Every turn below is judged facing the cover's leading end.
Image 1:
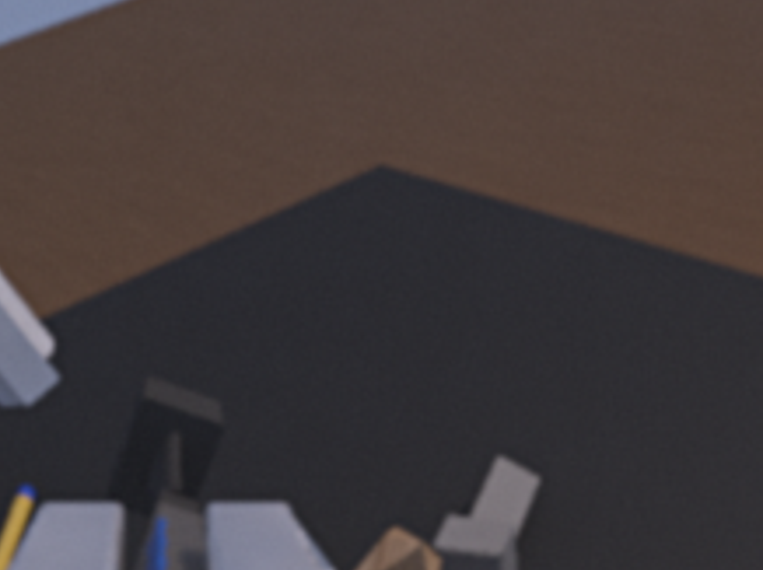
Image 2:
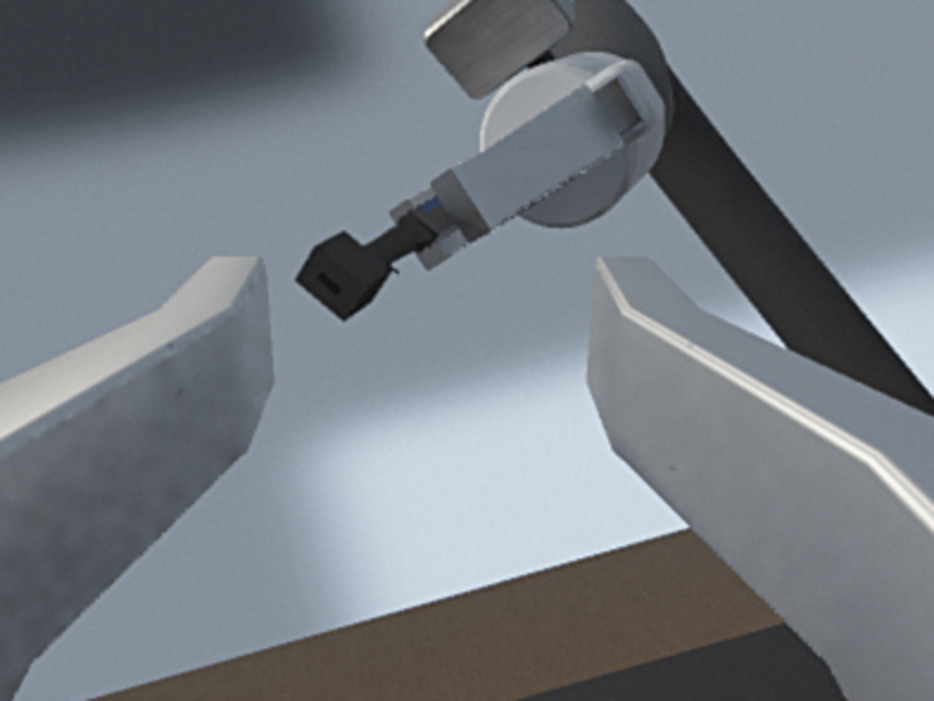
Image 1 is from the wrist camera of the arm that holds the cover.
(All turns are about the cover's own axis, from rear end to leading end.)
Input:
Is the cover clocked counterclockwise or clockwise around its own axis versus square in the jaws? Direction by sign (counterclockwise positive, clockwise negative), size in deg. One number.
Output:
20
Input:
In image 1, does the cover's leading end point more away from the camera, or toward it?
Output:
Away
